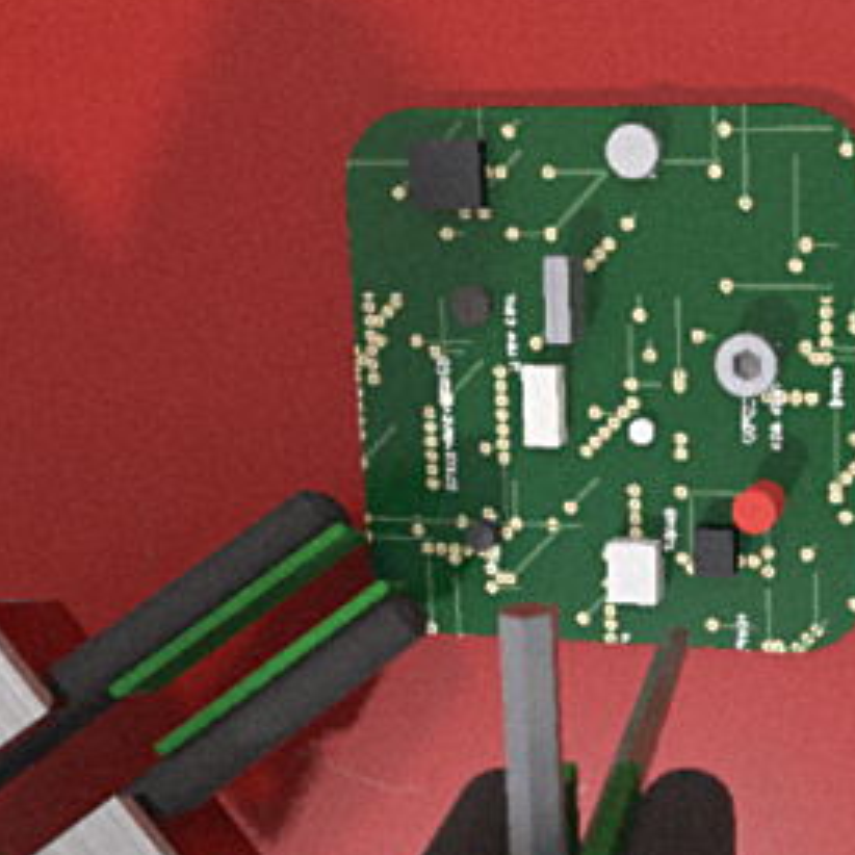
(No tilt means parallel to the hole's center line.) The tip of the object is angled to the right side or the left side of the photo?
It is angled to the left side.
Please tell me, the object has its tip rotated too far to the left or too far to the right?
Too far to the left.
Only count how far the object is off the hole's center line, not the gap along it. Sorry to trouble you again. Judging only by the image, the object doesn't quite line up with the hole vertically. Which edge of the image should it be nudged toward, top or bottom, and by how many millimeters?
Top, 24.5 mm
